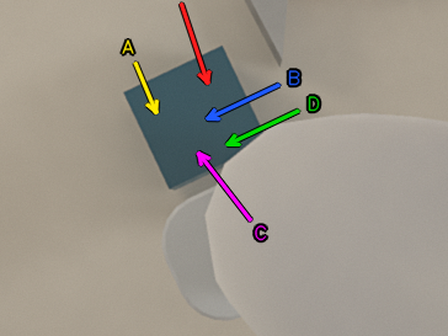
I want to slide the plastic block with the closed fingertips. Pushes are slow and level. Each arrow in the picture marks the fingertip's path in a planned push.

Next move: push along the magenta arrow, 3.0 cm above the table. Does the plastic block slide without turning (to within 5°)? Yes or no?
No
